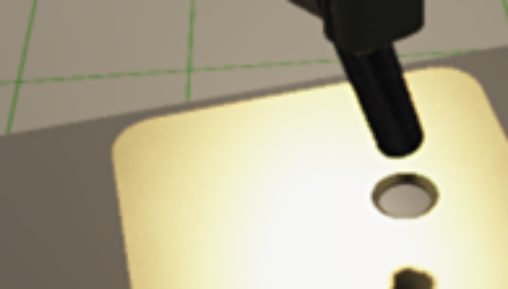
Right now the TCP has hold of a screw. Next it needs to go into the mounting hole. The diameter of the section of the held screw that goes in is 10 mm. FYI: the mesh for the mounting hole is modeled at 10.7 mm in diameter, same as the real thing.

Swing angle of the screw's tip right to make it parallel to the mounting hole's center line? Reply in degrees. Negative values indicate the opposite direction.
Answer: -13
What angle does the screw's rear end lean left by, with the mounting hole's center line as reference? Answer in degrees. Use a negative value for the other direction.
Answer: 13
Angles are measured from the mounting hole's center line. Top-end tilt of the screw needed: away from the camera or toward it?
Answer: The top end needs tilting 7° away from the camera.
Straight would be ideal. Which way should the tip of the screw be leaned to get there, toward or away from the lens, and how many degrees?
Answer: Toward the lens, 7°
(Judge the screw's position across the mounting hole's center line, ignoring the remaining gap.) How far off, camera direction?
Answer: 5 mm too close to the camera.
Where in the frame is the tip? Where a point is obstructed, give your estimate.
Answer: (401, 141)
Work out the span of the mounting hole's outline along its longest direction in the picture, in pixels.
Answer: 52 px
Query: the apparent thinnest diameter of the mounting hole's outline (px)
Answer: 36 px
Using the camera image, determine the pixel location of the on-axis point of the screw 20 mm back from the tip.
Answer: (373, 68)
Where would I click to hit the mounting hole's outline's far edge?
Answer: (404, 177)
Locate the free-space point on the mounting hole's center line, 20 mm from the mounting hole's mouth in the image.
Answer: (402, 121)
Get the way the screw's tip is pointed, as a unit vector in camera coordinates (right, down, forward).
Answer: [0.20, 0.59, 0.78]
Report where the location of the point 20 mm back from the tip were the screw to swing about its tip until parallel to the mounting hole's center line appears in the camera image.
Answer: (398, 56)
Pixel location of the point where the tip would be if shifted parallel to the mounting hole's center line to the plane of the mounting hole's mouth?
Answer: (403, 214)
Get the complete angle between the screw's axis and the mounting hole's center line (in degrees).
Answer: 14°
